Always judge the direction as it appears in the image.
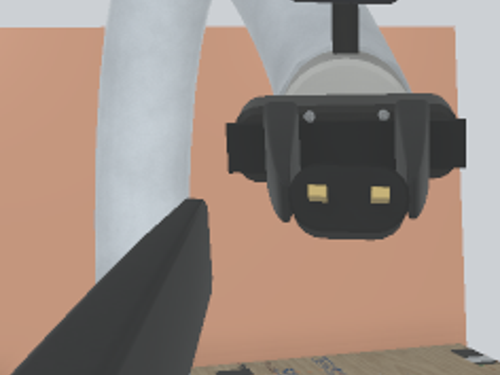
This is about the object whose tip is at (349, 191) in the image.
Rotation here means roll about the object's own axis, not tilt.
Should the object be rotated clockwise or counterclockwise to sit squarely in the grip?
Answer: counterclockwise
